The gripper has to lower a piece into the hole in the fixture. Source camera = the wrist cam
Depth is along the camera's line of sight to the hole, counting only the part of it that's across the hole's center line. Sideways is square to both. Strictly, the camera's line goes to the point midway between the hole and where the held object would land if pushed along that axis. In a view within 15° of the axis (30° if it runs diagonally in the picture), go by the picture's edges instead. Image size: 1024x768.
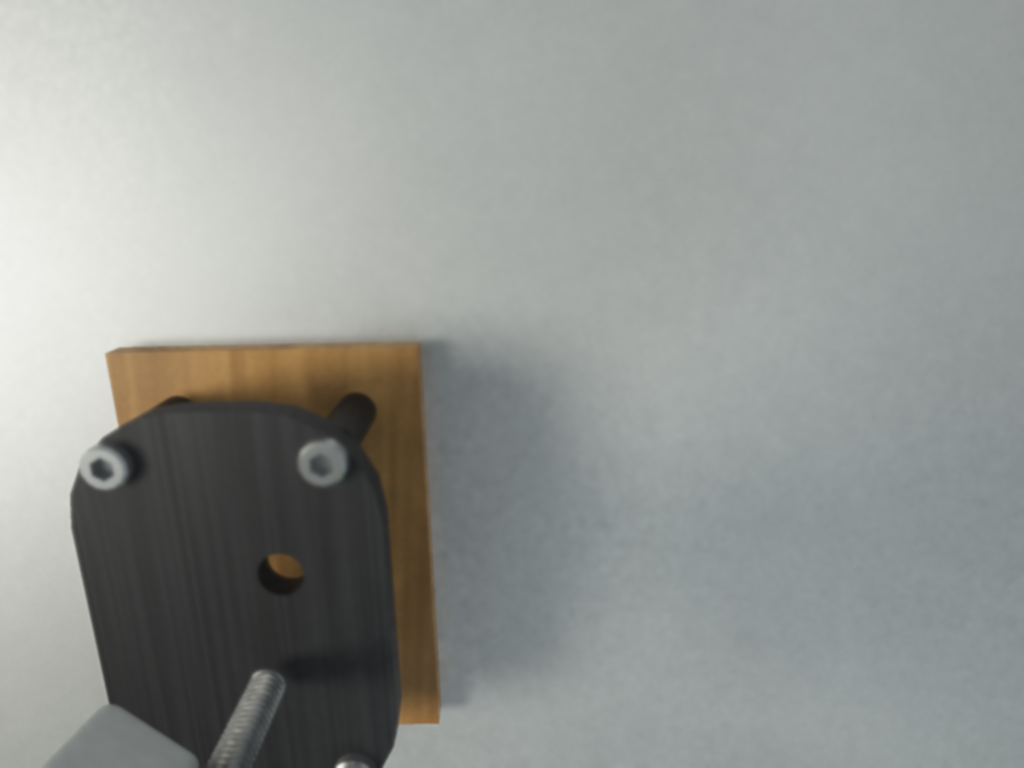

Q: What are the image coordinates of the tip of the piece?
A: [268, 683]
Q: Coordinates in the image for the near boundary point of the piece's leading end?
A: [275, 670]
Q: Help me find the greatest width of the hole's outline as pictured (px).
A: 48 px
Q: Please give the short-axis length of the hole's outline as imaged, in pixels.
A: 41 px
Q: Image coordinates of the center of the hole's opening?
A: [280, 575]
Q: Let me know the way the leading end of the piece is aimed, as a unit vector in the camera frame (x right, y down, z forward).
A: [-0.01, -0.29, 0.96]
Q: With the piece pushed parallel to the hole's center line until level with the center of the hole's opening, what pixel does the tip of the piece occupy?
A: [274, 670]
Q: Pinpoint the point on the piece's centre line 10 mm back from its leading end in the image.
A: [235, 753]
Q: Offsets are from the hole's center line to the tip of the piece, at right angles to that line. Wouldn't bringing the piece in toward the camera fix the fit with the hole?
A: Yes
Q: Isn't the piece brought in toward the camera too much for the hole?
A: No
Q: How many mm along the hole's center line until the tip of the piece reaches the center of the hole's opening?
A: 2.1 mm
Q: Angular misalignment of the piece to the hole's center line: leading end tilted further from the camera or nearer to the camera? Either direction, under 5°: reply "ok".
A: ok
